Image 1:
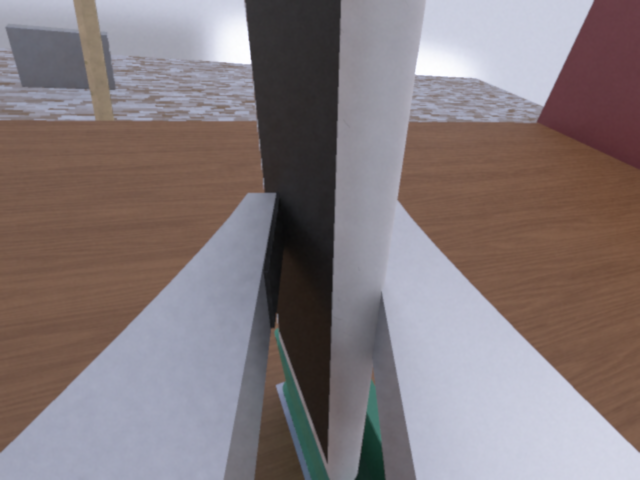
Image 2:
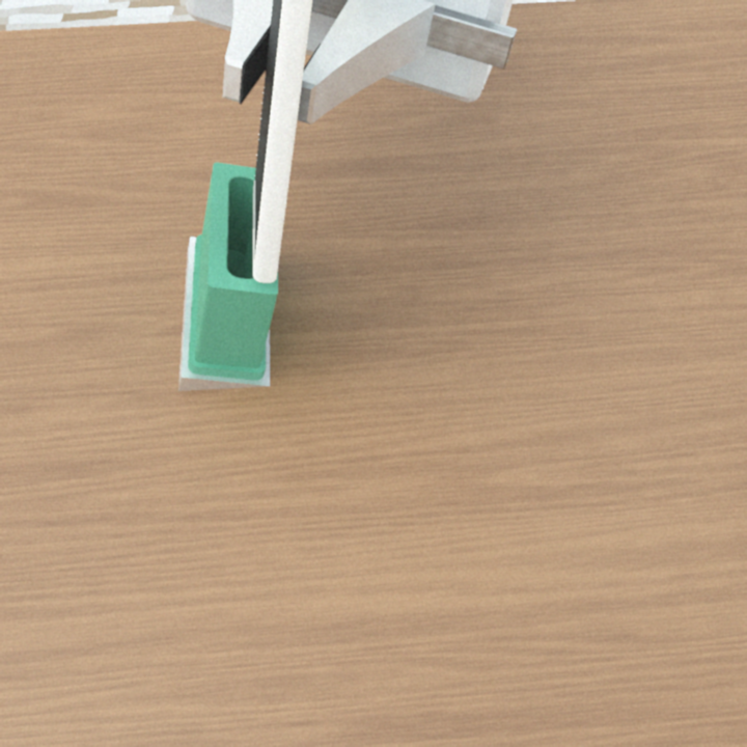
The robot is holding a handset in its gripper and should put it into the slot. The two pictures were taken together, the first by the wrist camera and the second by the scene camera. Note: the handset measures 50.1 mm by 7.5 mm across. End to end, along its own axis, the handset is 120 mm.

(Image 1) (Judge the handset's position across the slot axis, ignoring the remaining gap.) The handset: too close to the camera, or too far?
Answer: Too far

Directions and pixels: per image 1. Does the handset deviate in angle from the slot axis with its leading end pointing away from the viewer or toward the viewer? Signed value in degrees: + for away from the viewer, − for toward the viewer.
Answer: -1.0

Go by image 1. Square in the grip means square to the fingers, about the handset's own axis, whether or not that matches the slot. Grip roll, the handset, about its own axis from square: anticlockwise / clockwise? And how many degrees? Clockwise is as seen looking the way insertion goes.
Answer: anticlockwise, 20.6°

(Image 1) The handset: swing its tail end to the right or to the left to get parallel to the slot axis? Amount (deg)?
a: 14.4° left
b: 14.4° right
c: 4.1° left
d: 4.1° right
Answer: c

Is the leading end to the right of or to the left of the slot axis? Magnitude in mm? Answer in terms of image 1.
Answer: left, 7.7 mm

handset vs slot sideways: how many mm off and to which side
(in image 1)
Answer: 7.7 mm, left
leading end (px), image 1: [312, 393]
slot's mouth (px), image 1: [340, 401]
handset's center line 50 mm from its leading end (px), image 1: [310, 267]
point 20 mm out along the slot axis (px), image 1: [337, 362]
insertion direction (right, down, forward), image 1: [0.07, 0.76, 0.64]
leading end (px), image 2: [264, 232]
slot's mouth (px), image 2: [244, 224]
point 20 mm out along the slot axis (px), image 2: [253, 178]
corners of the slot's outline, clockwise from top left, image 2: [229, 174], [259, 178], [259, 279], [226, 275]
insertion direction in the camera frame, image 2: [-0.23, 0.67, 0.71]
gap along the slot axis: 1.7 mm
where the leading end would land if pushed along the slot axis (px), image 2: [263, 235]
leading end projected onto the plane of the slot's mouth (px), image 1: [313, 396]

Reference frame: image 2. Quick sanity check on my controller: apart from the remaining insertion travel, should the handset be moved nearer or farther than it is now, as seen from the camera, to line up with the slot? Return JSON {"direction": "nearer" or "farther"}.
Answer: {"direction": "farther"}
